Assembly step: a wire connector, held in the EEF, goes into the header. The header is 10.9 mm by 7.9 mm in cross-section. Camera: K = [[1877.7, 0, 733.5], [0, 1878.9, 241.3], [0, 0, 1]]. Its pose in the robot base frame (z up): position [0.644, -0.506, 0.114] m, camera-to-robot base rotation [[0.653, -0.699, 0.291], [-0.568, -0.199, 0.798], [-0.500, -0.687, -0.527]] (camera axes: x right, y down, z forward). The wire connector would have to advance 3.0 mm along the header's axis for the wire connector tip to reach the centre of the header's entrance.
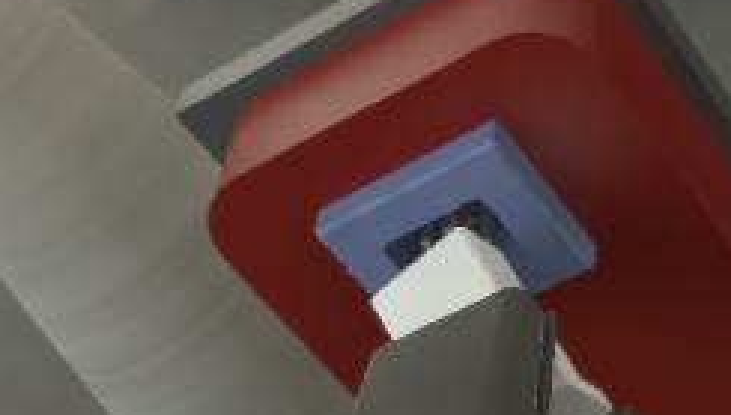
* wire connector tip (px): (436, 274)
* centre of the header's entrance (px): (455, 252)
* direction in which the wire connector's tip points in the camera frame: [-0.50, -0.70, 0.52]
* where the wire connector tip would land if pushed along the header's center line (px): (439, 254)
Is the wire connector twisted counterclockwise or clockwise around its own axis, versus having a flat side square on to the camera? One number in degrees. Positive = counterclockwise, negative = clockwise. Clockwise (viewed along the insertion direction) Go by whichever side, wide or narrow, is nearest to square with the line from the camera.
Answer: 17
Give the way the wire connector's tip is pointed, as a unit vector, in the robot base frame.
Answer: [0.31, 0.83, 0.46]
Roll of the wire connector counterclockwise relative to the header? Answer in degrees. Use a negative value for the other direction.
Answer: 2
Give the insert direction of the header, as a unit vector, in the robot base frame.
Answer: [0.64, 0.77, 0.00]
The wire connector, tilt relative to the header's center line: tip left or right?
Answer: left
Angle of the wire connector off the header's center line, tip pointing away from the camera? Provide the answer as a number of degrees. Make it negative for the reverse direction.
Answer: -9
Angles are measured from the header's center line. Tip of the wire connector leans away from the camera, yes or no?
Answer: No
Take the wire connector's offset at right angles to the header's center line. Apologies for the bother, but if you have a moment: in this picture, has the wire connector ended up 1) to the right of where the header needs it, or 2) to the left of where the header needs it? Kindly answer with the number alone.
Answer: 2
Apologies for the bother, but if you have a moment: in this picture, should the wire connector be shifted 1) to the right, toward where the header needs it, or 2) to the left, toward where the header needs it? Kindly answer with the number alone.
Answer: 1
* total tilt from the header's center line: 33 deg
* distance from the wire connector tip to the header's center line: 1.4 mm
